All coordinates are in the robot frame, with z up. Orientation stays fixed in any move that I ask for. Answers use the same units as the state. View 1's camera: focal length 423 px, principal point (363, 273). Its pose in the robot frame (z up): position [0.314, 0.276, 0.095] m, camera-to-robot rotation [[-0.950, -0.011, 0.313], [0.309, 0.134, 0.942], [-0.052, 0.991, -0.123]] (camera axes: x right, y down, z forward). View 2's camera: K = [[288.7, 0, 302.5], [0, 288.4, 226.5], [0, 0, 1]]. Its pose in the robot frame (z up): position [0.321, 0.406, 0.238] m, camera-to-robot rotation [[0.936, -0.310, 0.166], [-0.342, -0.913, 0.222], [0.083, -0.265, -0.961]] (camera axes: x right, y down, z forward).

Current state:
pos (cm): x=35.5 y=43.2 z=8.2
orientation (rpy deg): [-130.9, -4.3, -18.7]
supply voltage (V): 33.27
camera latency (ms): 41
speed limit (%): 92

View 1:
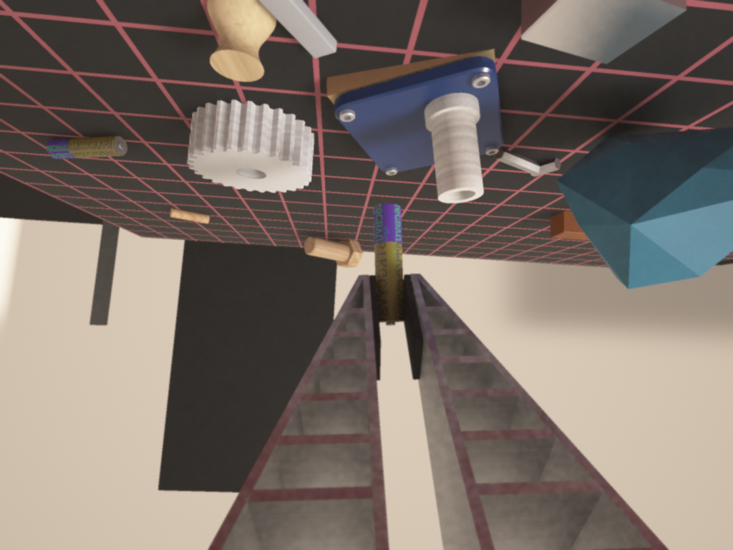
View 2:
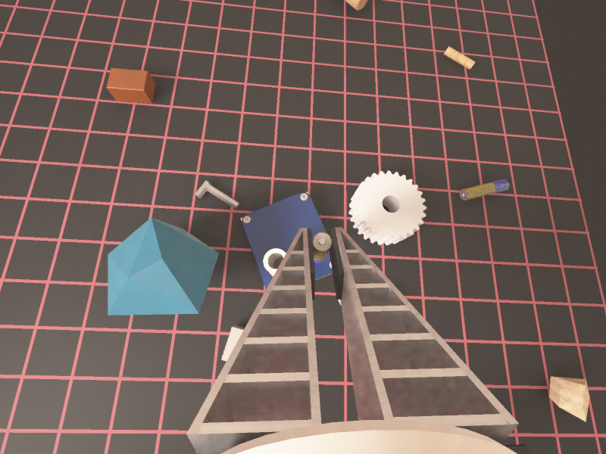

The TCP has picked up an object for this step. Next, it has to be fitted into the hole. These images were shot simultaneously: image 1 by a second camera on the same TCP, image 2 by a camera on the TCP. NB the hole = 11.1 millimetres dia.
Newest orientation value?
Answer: [-130.9, -4.3, -18.7]
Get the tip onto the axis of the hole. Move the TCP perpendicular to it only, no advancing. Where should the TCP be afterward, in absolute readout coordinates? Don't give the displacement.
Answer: x=32.8 y=43.8 z=7.9
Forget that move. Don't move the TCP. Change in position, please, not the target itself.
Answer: x=0.0 y=0.0 z=0.0
